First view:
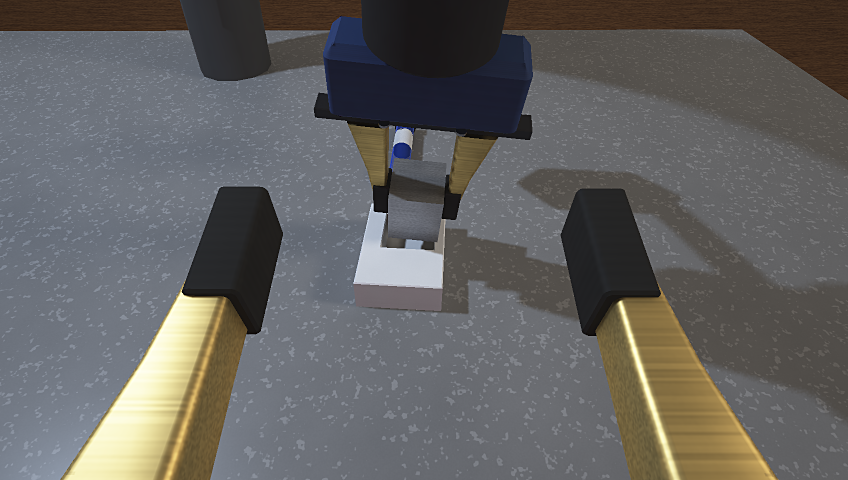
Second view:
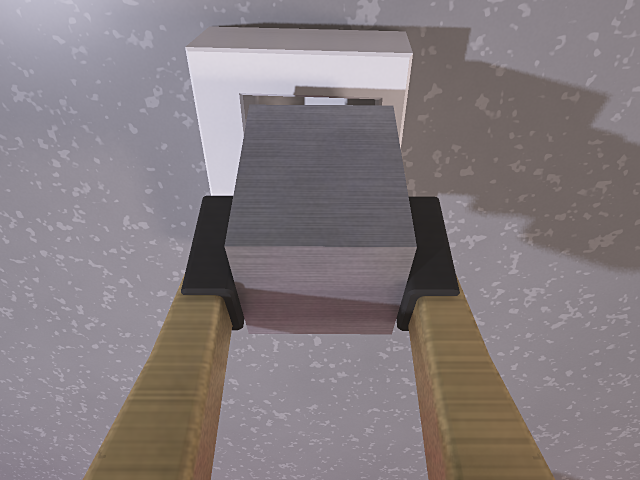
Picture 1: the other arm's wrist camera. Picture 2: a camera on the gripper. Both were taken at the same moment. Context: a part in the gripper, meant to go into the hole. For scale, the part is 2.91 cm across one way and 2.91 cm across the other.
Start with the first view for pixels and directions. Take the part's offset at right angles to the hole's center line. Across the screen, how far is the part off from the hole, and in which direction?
3.2 mm to the right
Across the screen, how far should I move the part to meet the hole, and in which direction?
3.2 mm to the left
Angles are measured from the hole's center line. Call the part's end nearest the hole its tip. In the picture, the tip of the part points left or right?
left
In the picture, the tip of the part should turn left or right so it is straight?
right
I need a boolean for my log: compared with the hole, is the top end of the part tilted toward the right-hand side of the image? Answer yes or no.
yes
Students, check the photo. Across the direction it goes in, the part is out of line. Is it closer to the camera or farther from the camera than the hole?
Farther
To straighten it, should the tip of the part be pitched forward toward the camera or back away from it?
The tip should be pitched forward toward the camera.
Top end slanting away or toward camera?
toward
